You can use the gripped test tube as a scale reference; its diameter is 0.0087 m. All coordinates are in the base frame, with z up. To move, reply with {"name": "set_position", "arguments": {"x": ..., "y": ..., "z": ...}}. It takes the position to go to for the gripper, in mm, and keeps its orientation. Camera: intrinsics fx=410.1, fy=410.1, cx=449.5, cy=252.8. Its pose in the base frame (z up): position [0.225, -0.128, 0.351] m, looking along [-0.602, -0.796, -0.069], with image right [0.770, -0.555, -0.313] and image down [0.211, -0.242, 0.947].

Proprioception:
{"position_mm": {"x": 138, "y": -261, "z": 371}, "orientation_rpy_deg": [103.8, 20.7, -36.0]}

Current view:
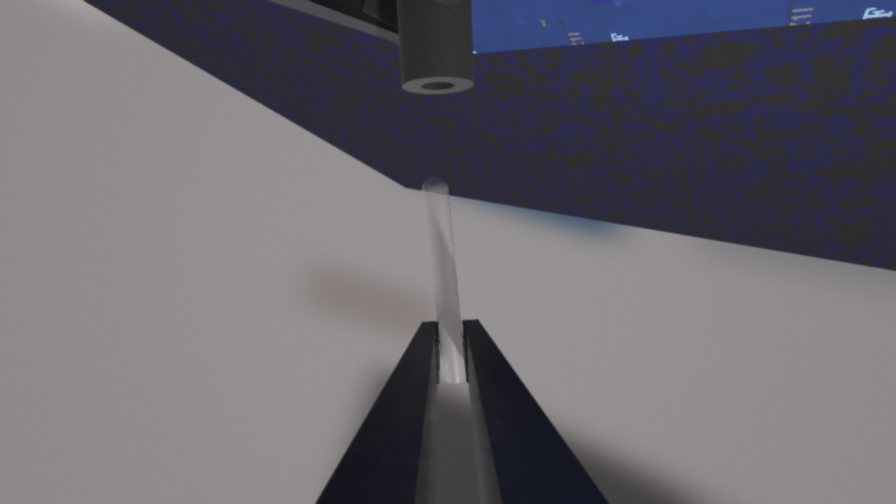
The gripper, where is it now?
{"x": 138, "y": -261, "z": 371}
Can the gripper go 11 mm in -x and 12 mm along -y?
{"name": "set_position", "arguments": {"x": 127, "y": -273, "z": 371}}
